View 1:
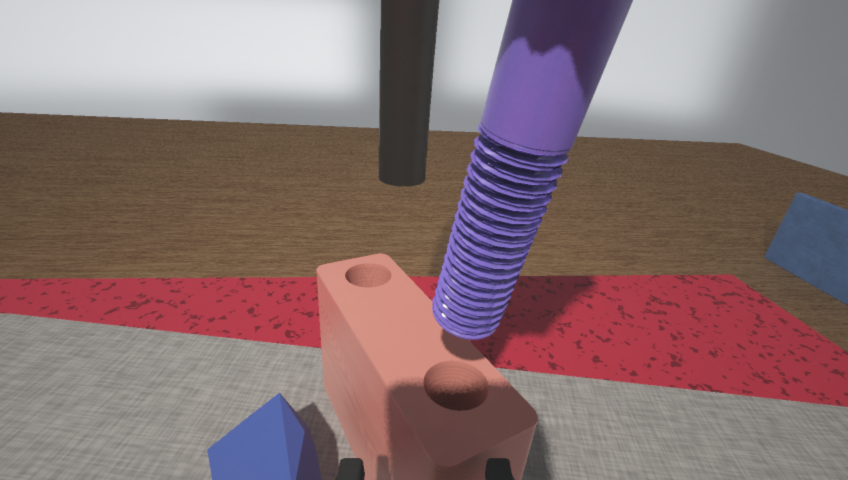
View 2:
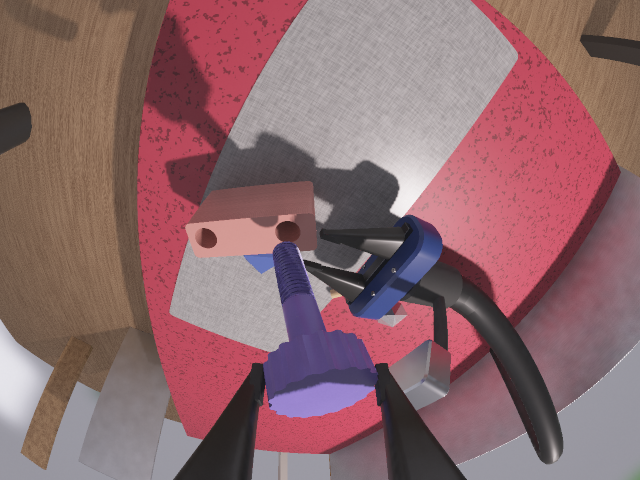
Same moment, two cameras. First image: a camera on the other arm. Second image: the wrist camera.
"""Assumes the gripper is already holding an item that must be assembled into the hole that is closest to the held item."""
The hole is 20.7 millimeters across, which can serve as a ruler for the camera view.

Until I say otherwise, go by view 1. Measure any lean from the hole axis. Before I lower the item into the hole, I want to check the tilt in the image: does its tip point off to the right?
No
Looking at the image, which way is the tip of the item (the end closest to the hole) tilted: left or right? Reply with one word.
left
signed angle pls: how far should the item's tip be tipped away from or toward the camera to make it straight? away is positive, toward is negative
-8.4°
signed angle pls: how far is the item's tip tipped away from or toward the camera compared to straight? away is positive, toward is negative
+8.4°
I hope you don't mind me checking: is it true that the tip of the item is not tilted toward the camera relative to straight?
Yes
